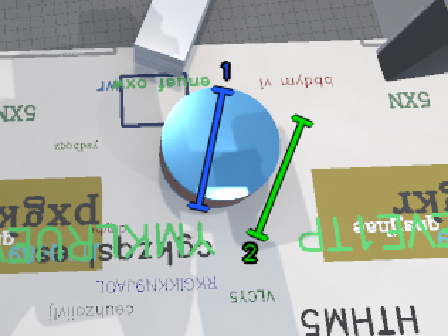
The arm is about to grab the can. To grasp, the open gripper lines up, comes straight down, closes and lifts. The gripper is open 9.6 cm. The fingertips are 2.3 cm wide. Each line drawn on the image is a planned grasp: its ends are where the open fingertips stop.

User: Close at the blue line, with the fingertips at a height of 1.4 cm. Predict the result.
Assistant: It's held firmly, and lifts cleanly.
